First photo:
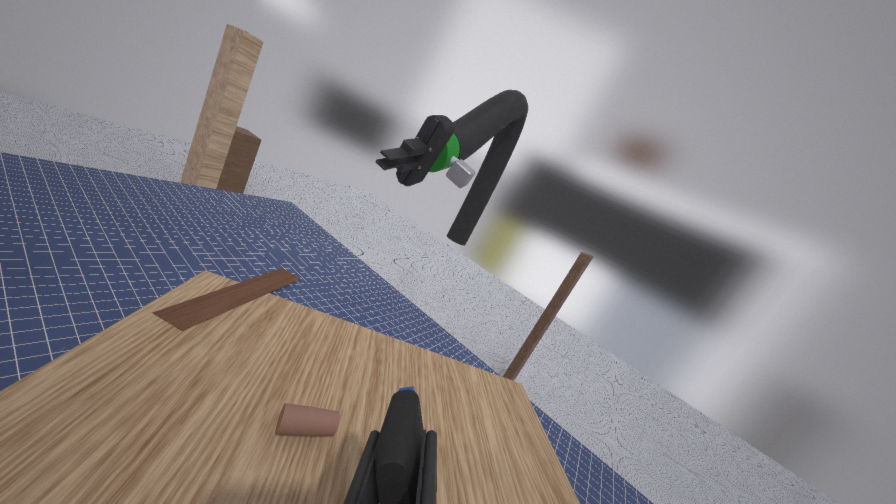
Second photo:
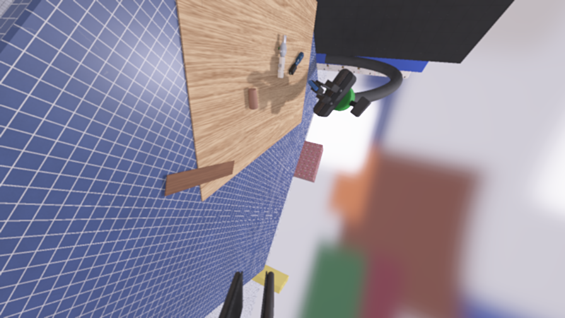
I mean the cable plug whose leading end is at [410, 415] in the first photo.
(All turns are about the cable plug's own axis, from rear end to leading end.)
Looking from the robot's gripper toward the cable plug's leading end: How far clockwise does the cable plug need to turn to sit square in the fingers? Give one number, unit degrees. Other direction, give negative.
+7.8
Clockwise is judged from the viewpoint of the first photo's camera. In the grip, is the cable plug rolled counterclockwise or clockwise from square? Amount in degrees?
7.8° counterclockwise
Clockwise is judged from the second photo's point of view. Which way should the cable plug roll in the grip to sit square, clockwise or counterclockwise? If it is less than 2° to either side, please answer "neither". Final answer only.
counterclockwise
